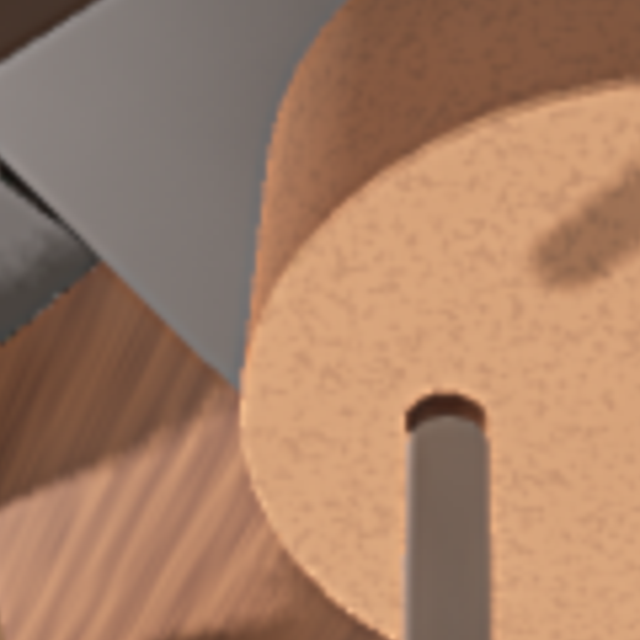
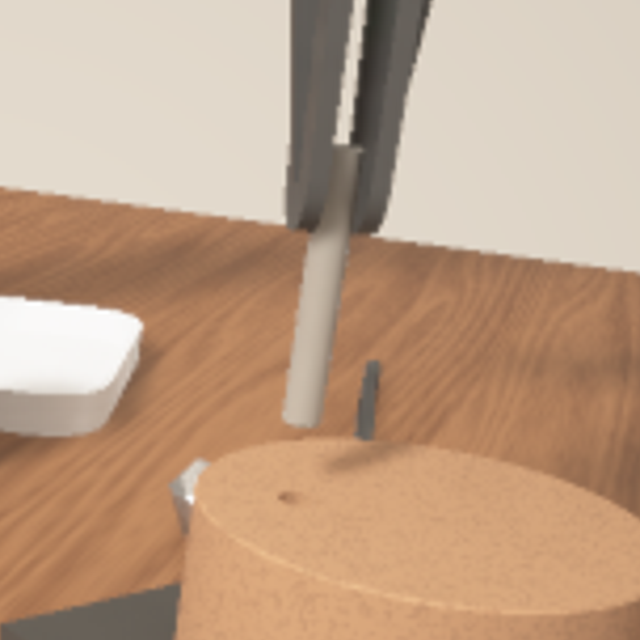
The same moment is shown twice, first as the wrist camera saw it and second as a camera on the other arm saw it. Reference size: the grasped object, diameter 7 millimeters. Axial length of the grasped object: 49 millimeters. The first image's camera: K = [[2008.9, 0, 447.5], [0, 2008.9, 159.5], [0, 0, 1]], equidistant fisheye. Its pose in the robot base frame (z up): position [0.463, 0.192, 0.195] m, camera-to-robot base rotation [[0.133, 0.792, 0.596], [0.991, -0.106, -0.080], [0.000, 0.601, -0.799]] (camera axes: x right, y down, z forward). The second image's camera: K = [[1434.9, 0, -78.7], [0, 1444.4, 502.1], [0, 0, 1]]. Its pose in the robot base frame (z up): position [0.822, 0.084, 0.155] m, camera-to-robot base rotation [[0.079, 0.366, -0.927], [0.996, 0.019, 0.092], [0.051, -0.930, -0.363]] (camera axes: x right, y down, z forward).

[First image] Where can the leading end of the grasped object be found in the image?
(448, 443)

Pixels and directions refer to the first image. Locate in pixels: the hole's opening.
(446, 422)

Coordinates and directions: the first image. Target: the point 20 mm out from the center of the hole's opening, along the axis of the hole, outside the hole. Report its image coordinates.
(446, 589)

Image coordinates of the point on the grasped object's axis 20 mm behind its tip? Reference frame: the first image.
(448, 628)

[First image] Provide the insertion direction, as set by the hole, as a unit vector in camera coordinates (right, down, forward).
[0.00, -0.60, 0.80]

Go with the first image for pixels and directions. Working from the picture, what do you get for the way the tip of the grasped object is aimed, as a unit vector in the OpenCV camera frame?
[0.00, -0.60, 0.80]

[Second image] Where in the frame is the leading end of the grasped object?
(301, 422)

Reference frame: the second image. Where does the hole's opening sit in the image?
(300, 499)

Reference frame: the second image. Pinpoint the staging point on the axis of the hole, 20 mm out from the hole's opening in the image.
(317, 391)

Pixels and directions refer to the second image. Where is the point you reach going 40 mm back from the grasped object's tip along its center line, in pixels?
(335, 199)

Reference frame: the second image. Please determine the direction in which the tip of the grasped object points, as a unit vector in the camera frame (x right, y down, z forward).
[-0.05, 0.93, 0.36]

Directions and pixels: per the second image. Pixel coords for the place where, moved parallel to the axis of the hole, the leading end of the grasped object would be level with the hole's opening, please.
(292, 482)

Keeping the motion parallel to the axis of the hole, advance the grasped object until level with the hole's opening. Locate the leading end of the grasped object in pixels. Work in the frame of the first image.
(448, 350)

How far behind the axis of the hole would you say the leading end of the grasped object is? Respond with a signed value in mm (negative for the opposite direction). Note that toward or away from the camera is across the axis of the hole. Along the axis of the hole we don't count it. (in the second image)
+9

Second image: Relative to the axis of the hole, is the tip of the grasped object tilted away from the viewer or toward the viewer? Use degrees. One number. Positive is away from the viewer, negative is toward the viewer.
0

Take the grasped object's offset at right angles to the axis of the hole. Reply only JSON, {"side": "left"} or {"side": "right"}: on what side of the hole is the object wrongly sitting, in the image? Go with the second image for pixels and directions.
{"side": "left"}

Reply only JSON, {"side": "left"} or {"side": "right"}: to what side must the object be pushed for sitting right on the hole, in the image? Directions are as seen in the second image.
{"side": "right"}
